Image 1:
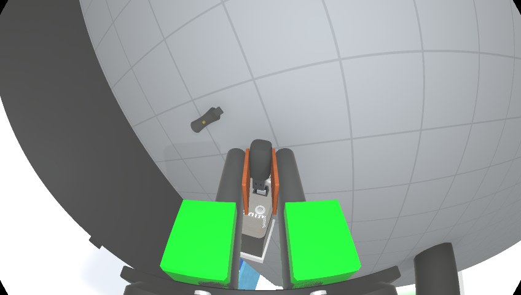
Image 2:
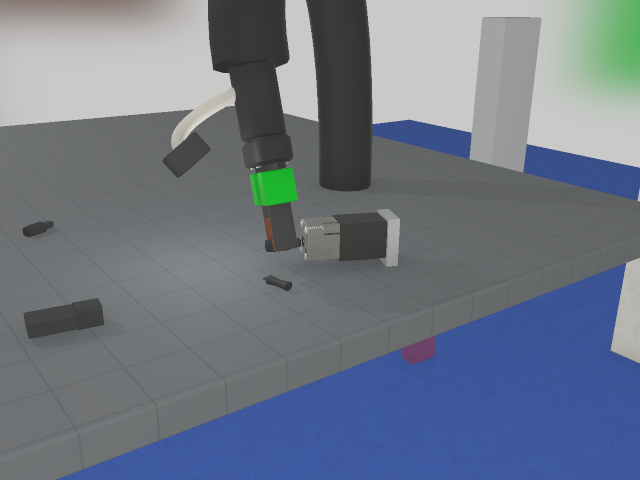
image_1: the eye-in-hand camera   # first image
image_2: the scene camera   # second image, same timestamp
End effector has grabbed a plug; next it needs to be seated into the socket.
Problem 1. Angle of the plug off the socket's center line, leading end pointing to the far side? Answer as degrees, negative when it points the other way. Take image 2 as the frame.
0
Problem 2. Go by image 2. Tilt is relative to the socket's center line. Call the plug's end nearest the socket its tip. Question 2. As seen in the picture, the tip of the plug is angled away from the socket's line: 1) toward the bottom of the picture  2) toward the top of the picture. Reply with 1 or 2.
2
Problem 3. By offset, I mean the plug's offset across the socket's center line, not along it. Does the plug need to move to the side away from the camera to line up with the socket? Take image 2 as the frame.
Yes
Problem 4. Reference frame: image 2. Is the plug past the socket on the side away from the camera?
No
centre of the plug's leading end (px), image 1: (259, 186)
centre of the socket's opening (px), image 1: (261, 189)
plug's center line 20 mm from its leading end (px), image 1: (260, 165)
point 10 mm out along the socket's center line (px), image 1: (262, 180)
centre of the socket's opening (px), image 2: (303, 241)
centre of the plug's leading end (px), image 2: (300, 242)
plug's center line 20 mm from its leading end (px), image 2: (281, 244)
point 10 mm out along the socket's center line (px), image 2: (293, 242)
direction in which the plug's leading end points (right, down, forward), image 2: [0.97, -0.11, 0.23]
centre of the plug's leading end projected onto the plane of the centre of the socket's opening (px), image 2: (303, 242)
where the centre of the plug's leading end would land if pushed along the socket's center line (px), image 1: (259, 189)
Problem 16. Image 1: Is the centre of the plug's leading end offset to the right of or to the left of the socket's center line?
left
